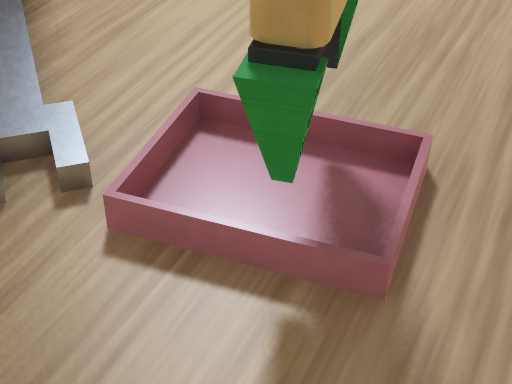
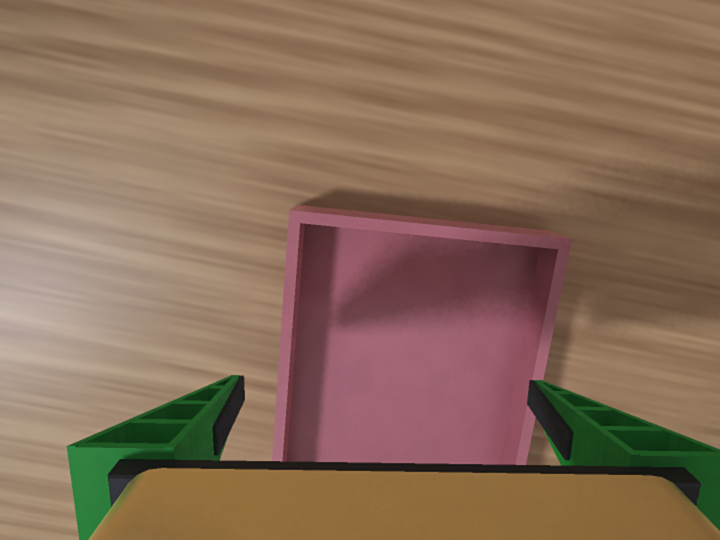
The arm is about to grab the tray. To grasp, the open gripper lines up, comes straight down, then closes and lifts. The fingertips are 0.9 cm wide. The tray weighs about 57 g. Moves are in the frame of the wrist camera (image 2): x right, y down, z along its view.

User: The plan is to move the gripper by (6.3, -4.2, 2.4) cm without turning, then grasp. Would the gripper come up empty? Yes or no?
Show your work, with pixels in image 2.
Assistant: Open fingertips: (431, 257) and (675, 261)
Their height above the table: 0.7 cm
Way in: clear.
The fingers overlap it by 1.2 cm from their tips.
Width at the pads: 0.4 cm
Once gripped, the pads press on it head-on.
Weight: about 57 g
Center of mass: (405, 374), 6.9 cm horizontally from the middle of where it's gripped
The pads can hold that.
Answer: No

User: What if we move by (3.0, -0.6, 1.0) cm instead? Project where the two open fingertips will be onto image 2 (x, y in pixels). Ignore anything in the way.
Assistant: (339, 362) and (604, 366)
